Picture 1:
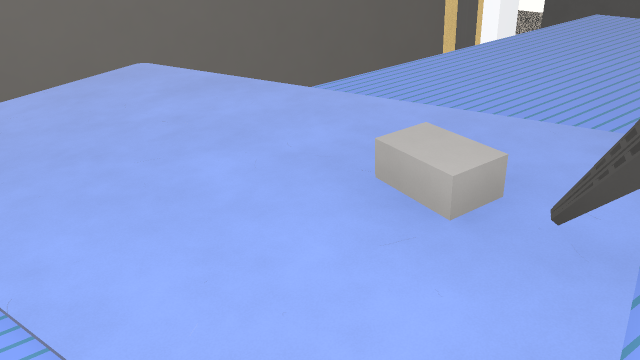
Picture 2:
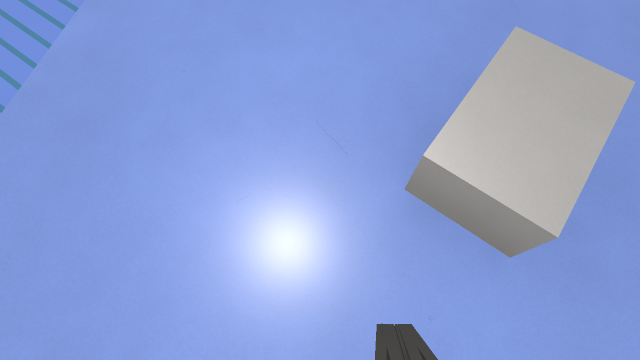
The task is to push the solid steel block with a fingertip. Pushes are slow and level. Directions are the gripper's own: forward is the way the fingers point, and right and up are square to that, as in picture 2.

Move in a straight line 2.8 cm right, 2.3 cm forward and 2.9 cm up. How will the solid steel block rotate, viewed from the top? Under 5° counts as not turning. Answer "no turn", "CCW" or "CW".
no turn
